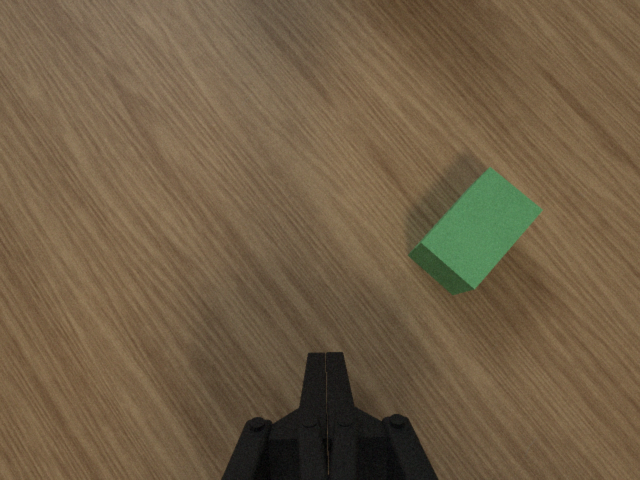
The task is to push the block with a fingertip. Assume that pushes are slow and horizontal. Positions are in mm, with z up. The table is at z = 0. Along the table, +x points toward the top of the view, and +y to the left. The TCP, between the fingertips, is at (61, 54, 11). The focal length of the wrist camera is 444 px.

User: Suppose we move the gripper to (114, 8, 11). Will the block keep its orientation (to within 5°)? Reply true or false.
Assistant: false

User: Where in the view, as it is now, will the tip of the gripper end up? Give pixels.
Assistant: (439, 240)

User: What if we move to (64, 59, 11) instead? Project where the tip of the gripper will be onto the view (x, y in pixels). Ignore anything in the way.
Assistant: (314, 367)

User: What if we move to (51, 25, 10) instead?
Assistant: (401, 401)
